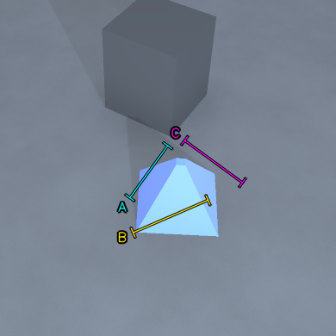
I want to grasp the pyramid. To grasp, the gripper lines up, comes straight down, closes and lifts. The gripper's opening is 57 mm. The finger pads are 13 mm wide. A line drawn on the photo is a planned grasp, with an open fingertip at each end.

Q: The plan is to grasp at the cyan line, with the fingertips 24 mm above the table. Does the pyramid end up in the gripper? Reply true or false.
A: false
